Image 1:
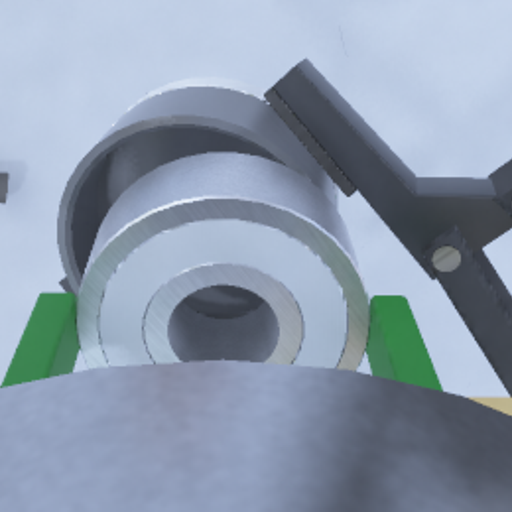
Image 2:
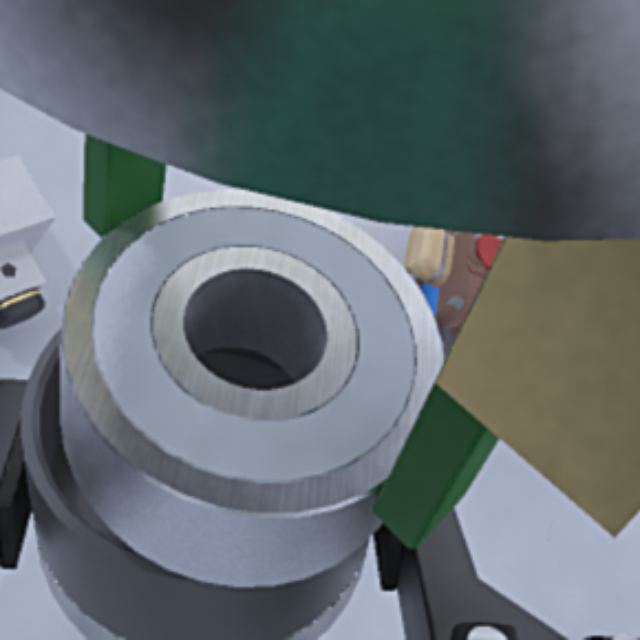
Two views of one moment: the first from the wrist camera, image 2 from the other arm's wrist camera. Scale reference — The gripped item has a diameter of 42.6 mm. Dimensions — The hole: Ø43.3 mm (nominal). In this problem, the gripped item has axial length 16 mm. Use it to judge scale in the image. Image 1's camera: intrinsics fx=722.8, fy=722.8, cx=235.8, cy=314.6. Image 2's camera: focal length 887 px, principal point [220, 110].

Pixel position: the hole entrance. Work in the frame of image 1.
[193, 255]
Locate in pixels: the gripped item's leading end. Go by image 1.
[223, 277]
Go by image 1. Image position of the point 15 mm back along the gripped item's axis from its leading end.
[223, 329]
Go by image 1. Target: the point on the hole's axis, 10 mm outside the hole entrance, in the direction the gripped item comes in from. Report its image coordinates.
[181, 283]
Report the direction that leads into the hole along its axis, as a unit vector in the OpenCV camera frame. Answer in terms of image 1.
[0.13, -0.52, 0.84]
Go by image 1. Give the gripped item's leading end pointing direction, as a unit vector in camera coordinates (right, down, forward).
[-0.01, -0.55, 0.84]
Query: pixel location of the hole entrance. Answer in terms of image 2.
[207, 398]
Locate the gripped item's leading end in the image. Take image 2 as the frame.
[236, 403]
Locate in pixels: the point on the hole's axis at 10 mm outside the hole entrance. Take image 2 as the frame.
[209, 346]
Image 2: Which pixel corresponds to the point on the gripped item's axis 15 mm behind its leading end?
[254, 330]
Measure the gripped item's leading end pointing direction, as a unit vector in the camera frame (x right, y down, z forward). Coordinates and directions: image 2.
[-0.12, 0.76, 0.64]
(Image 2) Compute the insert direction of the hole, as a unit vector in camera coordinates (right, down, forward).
[-0.03, 0.83, 0.55]
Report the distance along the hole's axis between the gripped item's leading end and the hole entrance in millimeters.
6 mm
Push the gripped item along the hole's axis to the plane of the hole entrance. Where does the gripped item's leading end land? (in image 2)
[234, 432]
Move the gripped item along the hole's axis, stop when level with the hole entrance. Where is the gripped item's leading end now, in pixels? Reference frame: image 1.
[228, 262]
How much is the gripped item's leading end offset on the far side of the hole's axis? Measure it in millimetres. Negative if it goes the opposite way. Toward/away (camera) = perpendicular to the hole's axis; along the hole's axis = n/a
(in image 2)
-5
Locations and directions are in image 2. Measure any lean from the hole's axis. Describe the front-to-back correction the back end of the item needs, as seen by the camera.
Leaning away from the camera
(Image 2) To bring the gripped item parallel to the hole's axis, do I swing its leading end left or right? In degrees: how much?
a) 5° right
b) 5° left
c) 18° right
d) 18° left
a
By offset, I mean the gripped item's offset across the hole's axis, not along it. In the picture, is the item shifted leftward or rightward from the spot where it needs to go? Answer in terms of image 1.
It's shifted rightward.
